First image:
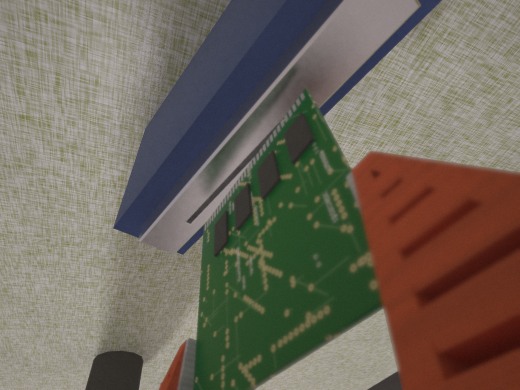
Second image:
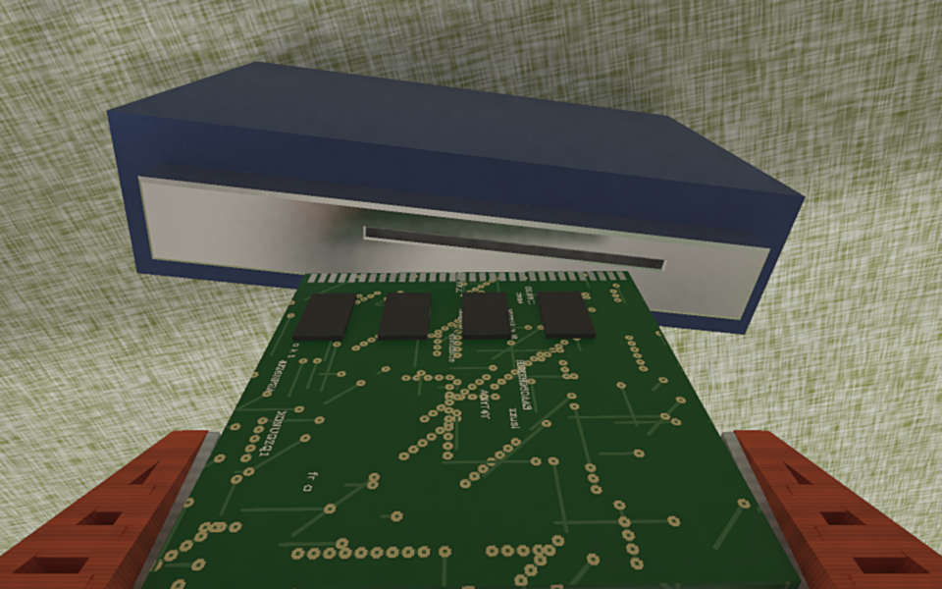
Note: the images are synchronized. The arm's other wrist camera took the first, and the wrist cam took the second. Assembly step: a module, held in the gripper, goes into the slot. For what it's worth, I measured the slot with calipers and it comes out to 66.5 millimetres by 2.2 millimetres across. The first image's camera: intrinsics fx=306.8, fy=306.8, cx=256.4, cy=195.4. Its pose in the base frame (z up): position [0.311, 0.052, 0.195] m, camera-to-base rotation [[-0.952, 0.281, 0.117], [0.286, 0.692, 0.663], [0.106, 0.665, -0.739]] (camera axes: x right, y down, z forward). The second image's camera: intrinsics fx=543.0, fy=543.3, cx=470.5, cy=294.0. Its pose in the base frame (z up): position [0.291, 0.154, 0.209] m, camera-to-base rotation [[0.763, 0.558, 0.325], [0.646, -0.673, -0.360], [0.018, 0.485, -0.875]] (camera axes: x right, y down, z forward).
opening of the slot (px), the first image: x=233, y=175
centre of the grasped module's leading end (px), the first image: x=248, y=168
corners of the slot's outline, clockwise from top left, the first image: x=289, y=112, x=293, y=116, x=191, y=223, x=186, y=221
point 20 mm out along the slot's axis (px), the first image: x=236, y=211
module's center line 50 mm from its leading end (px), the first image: x=262, y=297
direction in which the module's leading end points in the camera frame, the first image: [-0.08, -0.65, 0.75]
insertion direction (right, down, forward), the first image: [-0.11, -0.67, 0.74]
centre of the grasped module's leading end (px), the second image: x=467, y=275
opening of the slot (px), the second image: x=517, y=249
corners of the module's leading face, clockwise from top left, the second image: x=311, y=272, x=621, y=270, x=620, y=277, x=312, y=279
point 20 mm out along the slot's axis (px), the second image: x=527, y=293
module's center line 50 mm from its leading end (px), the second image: x=470, y=464
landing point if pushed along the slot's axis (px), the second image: x=466, y=255
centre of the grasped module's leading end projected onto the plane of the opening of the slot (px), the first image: x=246, y=153
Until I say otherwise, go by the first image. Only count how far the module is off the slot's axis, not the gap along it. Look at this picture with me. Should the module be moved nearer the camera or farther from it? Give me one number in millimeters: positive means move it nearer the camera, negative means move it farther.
-9.8 mm
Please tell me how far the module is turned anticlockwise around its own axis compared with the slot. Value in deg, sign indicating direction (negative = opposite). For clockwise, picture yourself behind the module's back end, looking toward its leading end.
7
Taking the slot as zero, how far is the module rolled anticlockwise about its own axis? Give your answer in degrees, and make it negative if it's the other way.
7
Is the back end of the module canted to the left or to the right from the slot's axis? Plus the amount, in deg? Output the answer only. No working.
left, 1°
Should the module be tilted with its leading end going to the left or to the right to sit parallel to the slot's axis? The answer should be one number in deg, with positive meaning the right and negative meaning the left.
-1
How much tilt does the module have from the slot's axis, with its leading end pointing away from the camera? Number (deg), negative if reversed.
1
